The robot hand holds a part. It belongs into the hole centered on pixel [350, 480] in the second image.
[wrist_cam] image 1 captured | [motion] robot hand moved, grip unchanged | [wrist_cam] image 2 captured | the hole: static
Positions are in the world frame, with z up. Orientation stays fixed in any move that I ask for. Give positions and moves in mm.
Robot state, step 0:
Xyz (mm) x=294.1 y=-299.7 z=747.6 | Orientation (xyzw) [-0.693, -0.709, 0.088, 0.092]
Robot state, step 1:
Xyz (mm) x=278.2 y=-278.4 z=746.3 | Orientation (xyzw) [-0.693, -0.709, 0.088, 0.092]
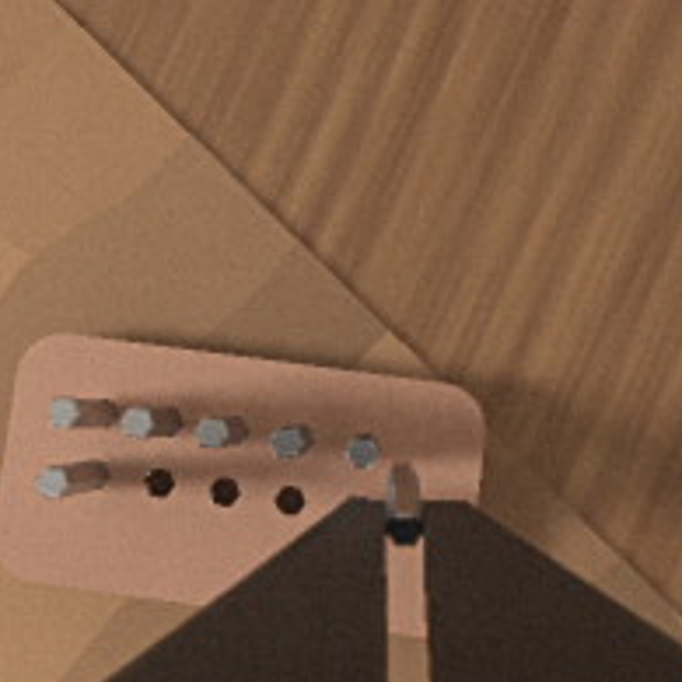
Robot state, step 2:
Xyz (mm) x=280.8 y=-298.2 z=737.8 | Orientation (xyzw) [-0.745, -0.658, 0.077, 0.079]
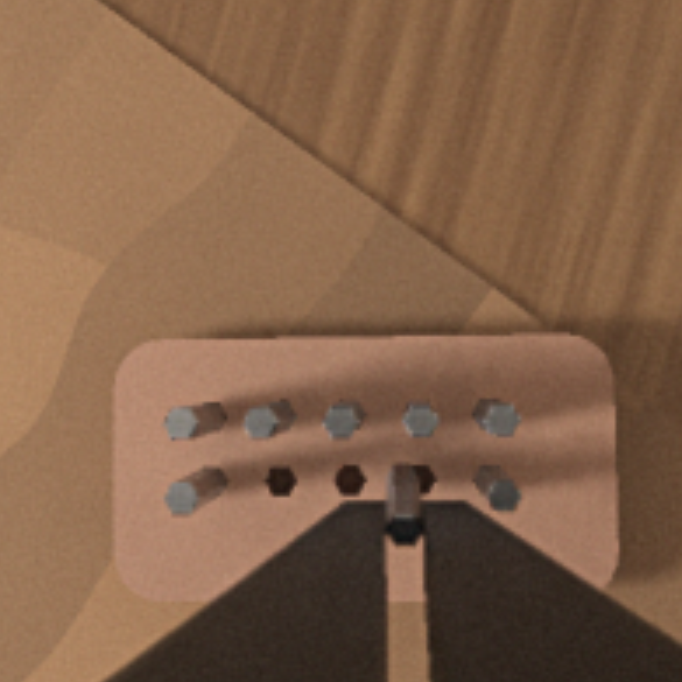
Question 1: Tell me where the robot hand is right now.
x=280.8 y=-298.2 z=737.8
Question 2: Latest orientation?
[-0.745, -0.658, 0.077, 0.079]
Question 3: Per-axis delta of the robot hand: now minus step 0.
x=-13.3 y=1.5 z=-9.8
